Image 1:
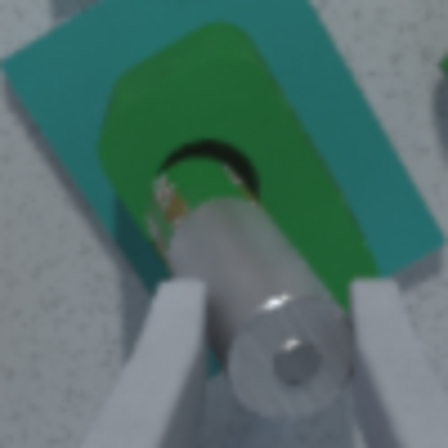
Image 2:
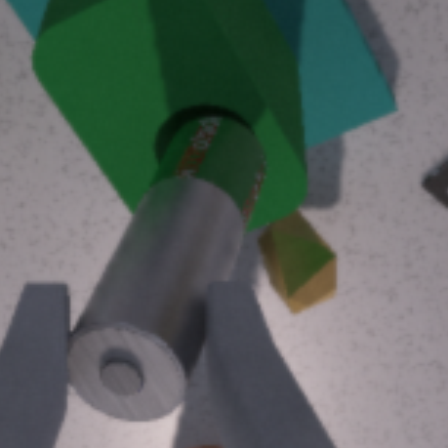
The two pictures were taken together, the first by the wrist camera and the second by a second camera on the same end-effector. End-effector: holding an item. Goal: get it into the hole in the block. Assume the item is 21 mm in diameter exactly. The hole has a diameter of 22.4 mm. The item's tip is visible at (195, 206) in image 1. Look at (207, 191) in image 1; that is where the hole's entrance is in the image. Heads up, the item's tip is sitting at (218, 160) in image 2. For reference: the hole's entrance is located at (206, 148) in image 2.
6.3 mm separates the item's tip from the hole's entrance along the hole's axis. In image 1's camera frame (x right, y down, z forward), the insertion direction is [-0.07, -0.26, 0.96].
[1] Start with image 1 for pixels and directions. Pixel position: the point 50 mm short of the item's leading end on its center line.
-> (260, 306)

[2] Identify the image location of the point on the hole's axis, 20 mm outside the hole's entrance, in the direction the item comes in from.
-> (209, 219)

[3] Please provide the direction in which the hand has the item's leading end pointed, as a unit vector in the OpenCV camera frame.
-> [-0.27, -0.31, 0.91]

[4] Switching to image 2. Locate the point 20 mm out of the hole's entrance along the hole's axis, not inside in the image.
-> (203, 204)

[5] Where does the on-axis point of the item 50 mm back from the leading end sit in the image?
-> (155, 301)

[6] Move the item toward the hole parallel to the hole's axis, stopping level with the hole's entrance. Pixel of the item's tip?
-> (218, 143)

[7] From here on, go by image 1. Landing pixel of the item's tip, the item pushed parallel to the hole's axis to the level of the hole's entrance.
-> (194, 198)

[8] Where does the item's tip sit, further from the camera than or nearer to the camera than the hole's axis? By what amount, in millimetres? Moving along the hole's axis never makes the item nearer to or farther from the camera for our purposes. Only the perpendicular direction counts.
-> Further, 1.3 mm

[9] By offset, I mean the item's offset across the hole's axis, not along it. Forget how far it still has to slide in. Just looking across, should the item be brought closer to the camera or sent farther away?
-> closer

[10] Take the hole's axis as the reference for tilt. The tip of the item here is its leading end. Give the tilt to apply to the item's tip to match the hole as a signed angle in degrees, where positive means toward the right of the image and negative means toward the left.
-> +11°

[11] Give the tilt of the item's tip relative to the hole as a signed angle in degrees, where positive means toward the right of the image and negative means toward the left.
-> -11°

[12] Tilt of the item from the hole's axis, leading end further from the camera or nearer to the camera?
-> Nearer

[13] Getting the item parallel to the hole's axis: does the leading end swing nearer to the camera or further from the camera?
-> Further

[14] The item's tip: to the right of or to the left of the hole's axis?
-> Left

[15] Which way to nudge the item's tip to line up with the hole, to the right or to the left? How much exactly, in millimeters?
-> Right, 2.7 mm
